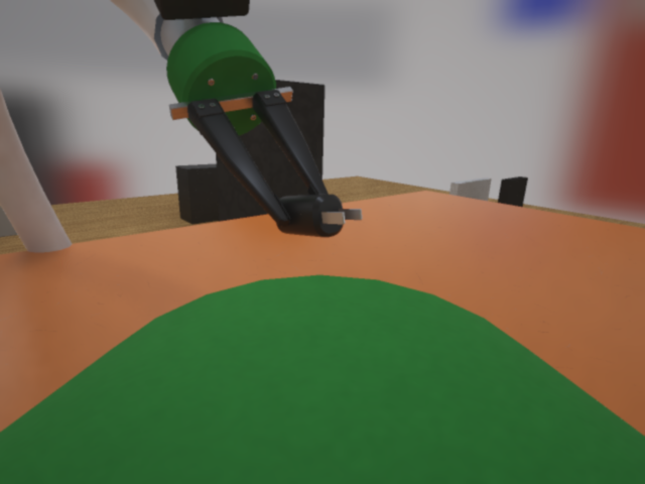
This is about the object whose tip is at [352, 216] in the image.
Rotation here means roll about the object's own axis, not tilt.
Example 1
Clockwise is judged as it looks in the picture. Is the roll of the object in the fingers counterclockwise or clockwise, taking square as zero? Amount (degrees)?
clockwise, 6°
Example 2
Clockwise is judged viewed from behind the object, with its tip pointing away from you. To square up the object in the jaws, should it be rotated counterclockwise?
no
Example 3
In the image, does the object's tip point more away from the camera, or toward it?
toward
